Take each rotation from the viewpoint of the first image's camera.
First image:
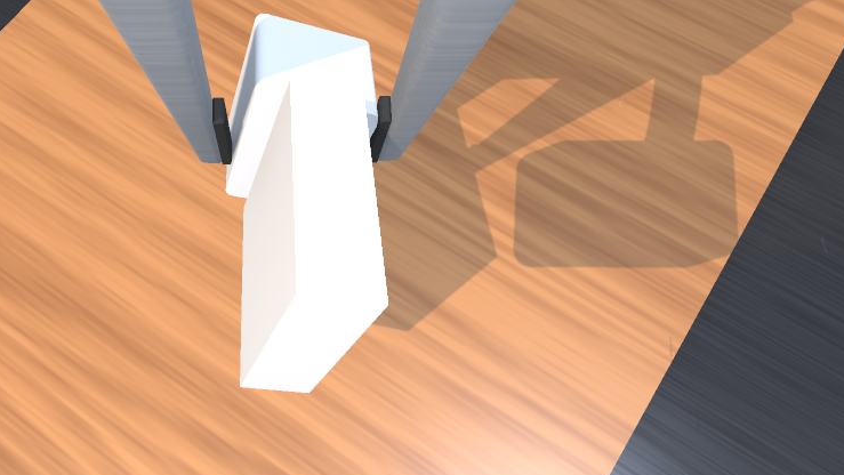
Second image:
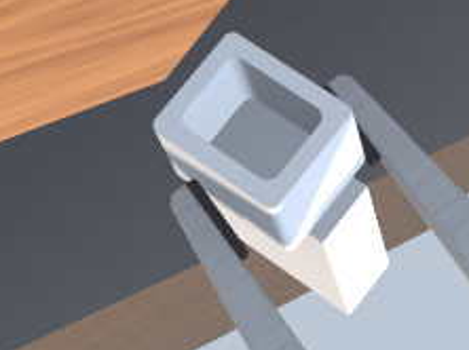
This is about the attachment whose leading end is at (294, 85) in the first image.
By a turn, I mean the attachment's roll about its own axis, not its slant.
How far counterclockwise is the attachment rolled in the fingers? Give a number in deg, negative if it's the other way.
-17
